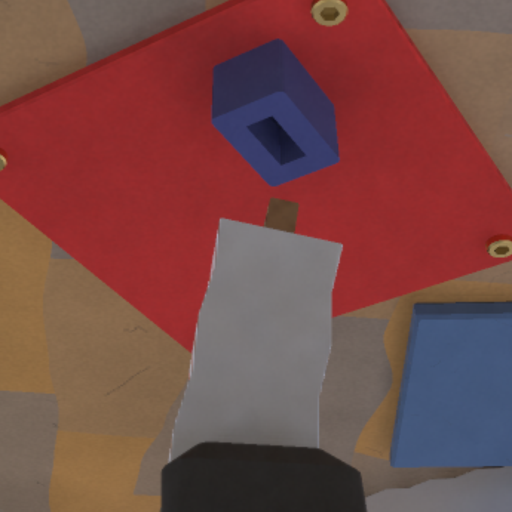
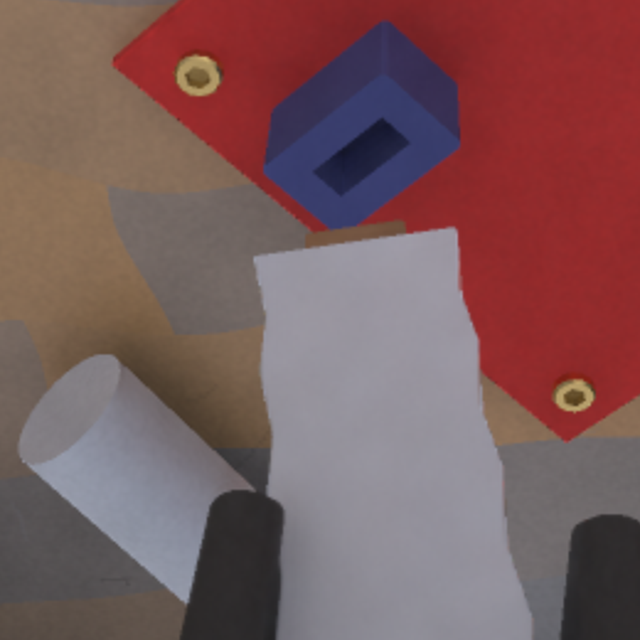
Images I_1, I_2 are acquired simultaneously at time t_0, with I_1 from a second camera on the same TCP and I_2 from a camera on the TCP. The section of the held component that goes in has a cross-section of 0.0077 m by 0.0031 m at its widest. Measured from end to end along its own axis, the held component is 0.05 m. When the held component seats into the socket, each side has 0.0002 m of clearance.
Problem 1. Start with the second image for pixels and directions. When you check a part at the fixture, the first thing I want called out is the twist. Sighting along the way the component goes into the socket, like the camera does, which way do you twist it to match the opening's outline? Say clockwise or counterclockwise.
counterclockwise
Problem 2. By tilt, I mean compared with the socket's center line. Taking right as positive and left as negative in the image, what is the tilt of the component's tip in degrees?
-7°
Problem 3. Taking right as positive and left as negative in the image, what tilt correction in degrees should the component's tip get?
7°
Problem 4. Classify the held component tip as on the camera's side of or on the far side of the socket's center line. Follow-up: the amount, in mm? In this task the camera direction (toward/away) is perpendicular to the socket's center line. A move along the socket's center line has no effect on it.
0 mm
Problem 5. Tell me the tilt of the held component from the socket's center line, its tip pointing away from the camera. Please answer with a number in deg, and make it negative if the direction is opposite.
-8
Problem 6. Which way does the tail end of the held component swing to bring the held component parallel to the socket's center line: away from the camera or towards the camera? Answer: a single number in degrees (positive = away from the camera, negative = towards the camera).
-8
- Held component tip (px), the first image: (280, 218)
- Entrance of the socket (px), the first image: (276, 141)
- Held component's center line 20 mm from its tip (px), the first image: (248, 405)
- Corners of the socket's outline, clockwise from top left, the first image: (246, 126), (272, 115), (306, 155), (280, 165)
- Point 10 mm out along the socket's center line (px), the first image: (279, 211)
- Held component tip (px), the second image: (356, 239)
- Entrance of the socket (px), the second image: (361, 157)
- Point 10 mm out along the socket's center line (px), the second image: (357, 233)
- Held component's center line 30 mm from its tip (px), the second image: (400, 601)
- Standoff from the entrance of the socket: 11 mm
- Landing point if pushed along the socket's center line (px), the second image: (360, 156)
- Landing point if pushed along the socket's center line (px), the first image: (277, 141)
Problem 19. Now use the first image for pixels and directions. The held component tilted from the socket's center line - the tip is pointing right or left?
Right
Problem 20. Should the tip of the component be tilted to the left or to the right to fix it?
The tip should be tilted to the left.
